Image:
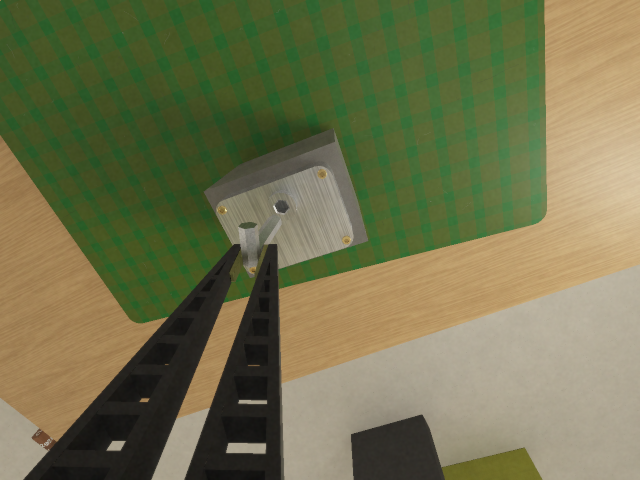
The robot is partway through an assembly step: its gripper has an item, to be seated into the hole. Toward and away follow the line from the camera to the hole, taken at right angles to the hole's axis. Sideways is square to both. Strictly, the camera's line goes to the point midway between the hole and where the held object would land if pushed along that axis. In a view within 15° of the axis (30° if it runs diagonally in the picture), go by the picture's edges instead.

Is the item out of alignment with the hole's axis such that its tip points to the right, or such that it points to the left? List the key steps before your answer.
Tip at (275, 220)
30 mm back along its center line: (258, 244)
If it were straight, that would be at (264, 244)
The difference has a component of 5.6 px to the left
At about 2.17 px/mm, that's 5.6 / 2.17 = 2.6 mm
Its back end leans asin(2.6 / 30) = 5° that way, so its tip points to the right
=> right

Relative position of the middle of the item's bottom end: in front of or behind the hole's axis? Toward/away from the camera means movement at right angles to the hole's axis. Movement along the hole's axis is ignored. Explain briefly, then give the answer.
Tip at (275, 220), hole at (281, 207)
Gap along the axis ≈ 18.5 mm
Pushed straight in, it lands at (280, 209)
Its miss has a component of 2.7 px away from the viewer
Scale that way ≈ 1.54 px/mm
Offset = 2.7 / 1.54 = 1.8 mm
=> behind

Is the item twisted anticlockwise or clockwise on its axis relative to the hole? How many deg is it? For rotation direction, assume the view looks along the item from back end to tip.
clockwise, 20 deg

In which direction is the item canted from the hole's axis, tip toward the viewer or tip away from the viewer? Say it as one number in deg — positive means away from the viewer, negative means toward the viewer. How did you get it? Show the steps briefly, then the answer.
Tip at (275, 220)
30 mm back along its center line: (258, 244)
If it were straight, that would be at (264, 244)
The difference has a component of 3.1 px away from the viewer
At about 1.89 px/mm, that's 3.1 / 1.89 = 1.6 mm
Its back end leans asin(1.6 / 30) = 3° that way, so its tip points toward the viewer
=> -3
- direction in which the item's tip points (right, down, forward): [0.13, -0.43, 0.89]
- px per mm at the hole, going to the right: 1.7
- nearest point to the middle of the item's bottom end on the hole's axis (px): (276, 218)
